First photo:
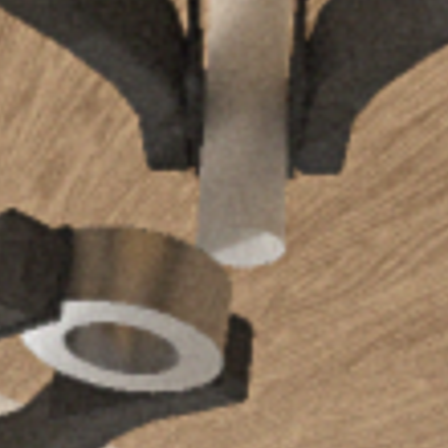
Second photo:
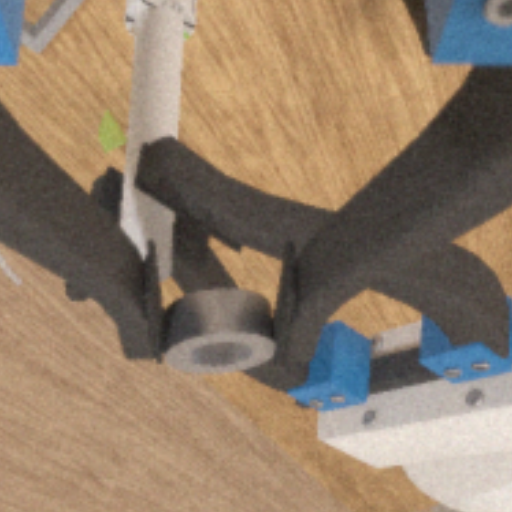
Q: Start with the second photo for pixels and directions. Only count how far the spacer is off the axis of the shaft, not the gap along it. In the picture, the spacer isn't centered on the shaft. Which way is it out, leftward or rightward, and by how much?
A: Rightward, 15.3 mm

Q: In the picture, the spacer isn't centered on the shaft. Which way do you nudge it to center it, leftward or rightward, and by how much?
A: Leftward, 15.3 mm

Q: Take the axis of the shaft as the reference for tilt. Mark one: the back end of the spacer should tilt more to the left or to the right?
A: left

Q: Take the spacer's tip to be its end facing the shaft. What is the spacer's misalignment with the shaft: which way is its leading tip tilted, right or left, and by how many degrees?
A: Left, 7 degrees

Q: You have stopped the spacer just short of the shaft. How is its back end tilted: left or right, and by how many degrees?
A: Right, 7°

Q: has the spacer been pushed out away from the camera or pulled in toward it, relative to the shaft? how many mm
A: pulled in toward the camera, 2.3 mm

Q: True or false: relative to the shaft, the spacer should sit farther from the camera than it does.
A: True

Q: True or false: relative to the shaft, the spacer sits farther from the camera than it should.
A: False
